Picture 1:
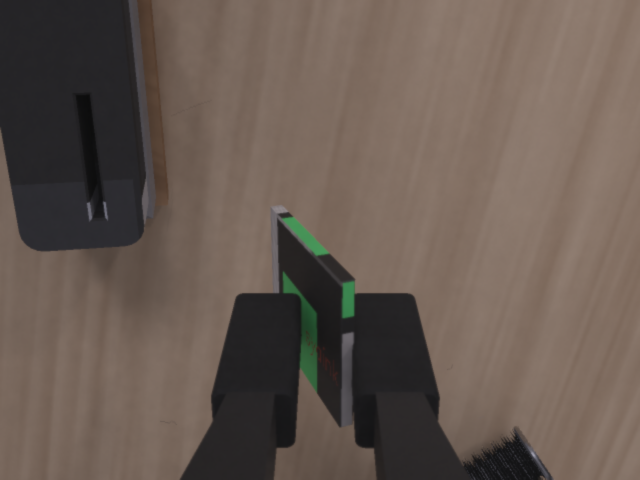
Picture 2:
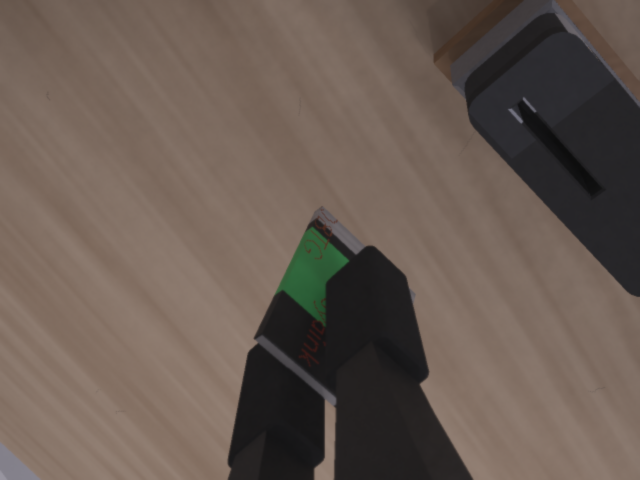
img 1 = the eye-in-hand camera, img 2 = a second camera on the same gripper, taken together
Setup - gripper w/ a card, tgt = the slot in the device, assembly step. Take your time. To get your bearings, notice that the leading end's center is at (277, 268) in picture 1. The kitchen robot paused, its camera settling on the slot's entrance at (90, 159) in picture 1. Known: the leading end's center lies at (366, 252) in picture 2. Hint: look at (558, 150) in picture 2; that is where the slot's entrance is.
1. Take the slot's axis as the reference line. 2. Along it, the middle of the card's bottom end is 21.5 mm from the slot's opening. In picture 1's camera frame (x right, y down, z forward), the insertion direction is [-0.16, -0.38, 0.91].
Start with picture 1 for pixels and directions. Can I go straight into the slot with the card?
No. Tilt the card's rear end 11.7° to the left, pivoting on its leading end. Shift the card 34.8 mm to the left and 12.0 mm nearer to the camera. Then guide it straight in.
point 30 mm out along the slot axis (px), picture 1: (65, 213)
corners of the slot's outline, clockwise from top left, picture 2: (511, 109), (523, 100), (603, 189), (591, 197)
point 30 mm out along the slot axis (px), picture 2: (589, 224)
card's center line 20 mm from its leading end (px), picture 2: (338, 330)
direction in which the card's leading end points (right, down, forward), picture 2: [0.27, -0.60, 0.76]
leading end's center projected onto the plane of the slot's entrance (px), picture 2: (374, 199)
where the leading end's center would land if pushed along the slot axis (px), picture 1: (266, 225)

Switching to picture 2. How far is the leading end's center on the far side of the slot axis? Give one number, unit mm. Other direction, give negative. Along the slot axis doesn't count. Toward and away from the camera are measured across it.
5.8

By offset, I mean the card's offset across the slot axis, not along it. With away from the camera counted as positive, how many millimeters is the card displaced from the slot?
5.8 mm
